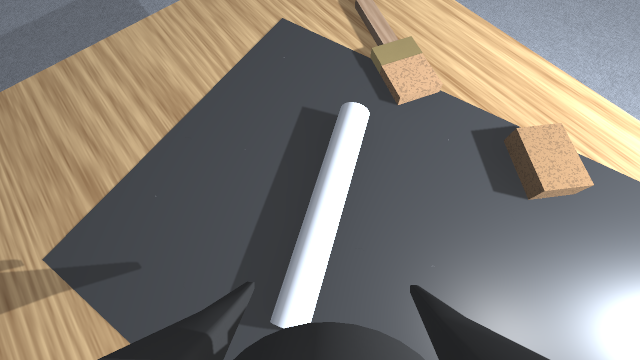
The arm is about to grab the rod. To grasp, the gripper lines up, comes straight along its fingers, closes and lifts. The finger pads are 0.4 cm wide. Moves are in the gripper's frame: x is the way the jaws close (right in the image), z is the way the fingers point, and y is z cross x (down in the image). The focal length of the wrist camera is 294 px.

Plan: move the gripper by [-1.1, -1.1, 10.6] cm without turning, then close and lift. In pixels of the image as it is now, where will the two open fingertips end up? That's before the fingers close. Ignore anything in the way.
[274, 213] and [364, 214]

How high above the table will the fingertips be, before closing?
1.3 cm

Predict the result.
It's held firmly, and lifts cleanly.

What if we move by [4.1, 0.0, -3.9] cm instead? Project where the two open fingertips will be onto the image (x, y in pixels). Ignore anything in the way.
[340, 339] and [559, 345]

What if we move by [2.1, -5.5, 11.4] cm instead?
[312, 161] and [402, 162]

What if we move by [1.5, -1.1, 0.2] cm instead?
[286, 262] and [441, 265]

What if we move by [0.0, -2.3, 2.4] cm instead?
[264, 225] and [400, 227]
